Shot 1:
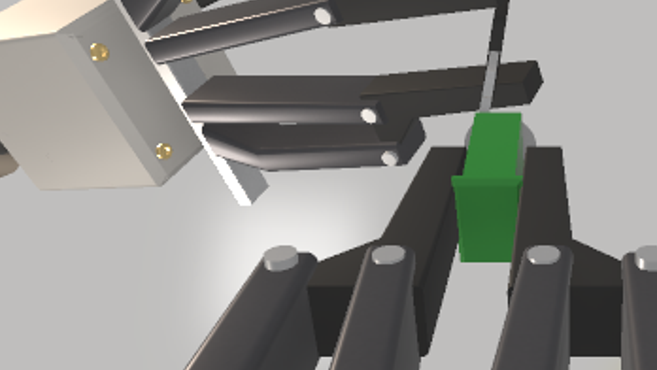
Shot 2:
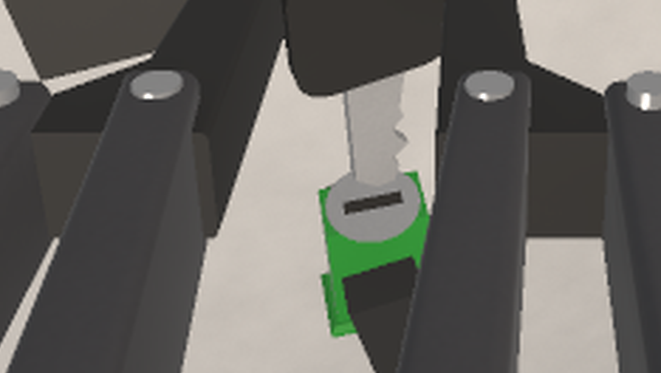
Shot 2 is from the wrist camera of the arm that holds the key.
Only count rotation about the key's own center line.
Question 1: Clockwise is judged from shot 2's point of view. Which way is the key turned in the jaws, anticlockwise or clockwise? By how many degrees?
Anticlockwise, 25 deg

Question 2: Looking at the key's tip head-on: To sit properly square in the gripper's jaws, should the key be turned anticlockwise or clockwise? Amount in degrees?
Anticlockwise, 25 deg

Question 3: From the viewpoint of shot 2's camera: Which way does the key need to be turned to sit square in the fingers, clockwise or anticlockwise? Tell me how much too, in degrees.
Clockwise, 25 deg

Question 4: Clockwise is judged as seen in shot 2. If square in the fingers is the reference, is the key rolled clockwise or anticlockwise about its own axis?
Anticlockwise
